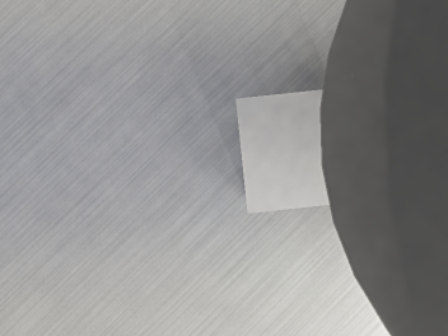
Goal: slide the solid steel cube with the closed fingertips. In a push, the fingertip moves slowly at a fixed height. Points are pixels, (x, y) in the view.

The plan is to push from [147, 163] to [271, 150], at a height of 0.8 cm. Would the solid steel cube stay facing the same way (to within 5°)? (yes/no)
yes
